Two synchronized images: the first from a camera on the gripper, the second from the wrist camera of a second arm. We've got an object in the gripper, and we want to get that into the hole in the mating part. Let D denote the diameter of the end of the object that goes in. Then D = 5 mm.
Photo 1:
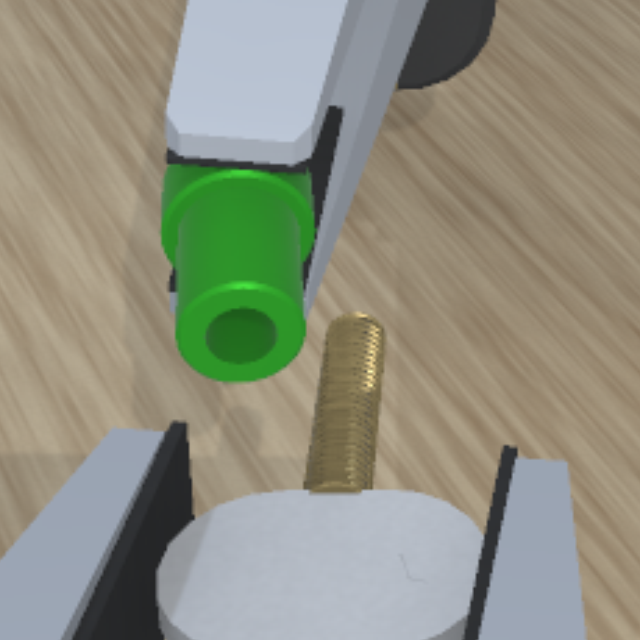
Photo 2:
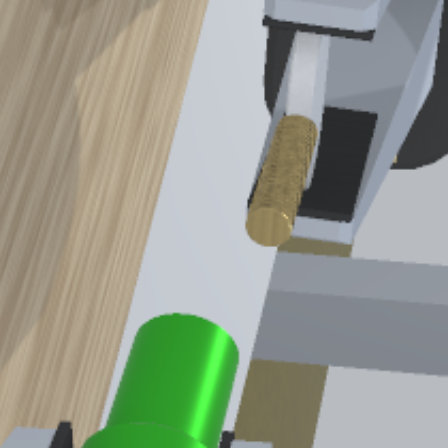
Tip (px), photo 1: (356, 335)
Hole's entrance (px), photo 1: (241, 336)
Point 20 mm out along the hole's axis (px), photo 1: (245, 493)
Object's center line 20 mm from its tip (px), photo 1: (336, 503)
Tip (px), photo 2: (268, 228)
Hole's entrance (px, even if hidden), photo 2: (187, 348)
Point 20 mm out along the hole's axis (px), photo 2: (224, 220)
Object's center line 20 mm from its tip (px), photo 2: (296, 133)
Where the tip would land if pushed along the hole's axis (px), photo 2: (252, 292)
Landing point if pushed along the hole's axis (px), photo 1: (348, 267)

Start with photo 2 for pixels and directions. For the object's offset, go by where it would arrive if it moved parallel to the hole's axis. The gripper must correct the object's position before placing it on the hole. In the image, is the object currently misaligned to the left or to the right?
To the right

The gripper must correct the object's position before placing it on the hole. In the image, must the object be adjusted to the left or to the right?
To the left

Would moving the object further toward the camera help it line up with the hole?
No

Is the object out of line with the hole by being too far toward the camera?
Yes

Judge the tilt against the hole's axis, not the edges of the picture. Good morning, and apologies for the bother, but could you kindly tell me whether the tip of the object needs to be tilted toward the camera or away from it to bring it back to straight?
Away

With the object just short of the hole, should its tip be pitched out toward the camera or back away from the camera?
Back away from the camera

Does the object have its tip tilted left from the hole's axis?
Yes

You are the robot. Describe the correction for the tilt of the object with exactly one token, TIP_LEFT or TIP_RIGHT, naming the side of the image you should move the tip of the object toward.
TIP_RIGHT
